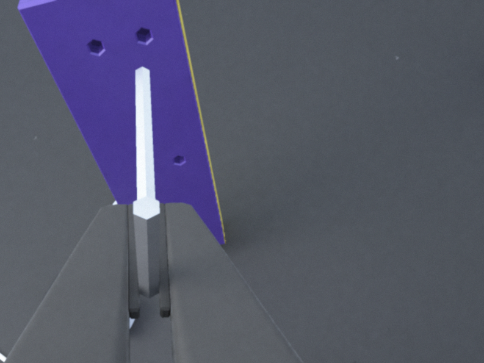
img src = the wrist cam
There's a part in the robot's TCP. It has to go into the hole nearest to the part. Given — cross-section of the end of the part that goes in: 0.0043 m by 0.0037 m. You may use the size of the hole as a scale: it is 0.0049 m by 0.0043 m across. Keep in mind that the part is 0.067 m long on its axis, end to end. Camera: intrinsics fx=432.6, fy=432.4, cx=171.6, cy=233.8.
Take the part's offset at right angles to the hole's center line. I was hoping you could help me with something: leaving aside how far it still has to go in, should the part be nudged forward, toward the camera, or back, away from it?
back

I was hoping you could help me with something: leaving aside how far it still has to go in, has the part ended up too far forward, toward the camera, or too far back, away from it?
forward

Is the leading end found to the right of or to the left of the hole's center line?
Left

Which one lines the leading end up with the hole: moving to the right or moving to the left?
Right

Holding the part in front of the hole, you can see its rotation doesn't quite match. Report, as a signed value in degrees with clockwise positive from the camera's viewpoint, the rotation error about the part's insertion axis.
+14 degrees

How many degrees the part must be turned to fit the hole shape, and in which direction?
14° counterclockwise
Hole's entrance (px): (143, 36)
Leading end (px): (142, 73)
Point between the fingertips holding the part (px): (146, 208)
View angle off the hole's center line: 30°
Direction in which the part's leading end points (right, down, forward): [-0.06, -0.82, 0.57]
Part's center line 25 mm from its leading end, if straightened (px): (144, 136)
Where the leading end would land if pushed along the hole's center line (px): (141, 27)
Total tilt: 0°
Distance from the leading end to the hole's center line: 2.9 mm
